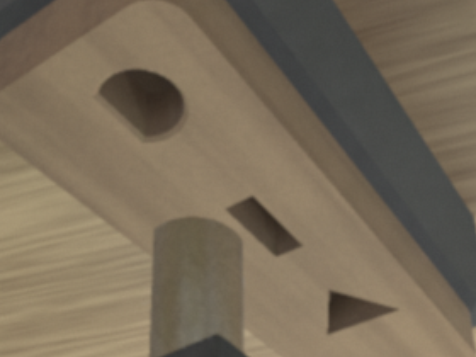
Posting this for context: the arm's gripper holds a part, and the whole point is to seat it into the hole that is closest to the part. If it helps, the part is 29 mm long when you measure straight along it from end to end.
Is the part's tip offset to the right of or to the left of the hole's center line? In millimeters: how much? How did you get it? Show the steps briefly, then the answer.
Tip at [194, 241], hole at [140, 107]
Gap along the axis ≈ 24.0 mm
Pushed straight in, it lands at [197, 94]
Its miss has a component of 55.8 px to the right
Scale that way ≈ 7.65 px/mm
Offset = 55.8 / 7.65 = 7.3 mm
Answer: right, 7.3 mm
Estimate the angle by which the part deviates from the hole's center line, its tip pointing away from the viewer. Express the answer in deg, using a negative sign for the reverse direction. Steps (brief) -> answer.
If it were straight, the part would be seen about 52° from end-on
It's seen about 57° from end-on
Its back end leans 57 - 52 = 5° away from the viewer, so its tip points toward the viewer
Answer: -5
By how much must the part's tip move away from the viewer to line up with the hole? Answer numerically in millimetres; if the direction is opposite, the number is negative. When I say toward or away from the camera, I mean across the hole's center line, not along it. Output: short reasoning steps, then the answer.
Tip at [194, 241], hole at [140, 107]
Gap along the axis ≈ 24.0 mm
Pushed straight in, it lands at [197, 94]
Its miss has a component of 17.8 px toward the viewer
Scale that way ≈ 5.92 px/mm
Offset = 17.8 / 5.92 = 3.0 mm
Answer: 3.0
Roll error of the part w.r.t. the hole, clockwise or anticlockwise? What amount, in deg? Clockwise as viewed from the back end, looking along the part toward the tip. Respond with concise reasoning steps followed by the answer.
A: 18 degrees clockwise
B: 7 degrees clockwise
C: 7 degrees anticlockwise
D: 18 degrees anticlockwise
Across its tip, its midline runs from [164, 246] to [226, 236]
Matched to the hole, that would run from [169, 251] to [221, 231]
So it's rolled about 18° clockwise
Answer: A
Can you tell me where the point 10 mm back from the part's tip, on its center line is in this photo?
[193, 318]
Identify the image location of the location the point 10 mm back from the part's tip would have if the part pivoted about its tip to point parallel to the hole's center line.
[193, 313]
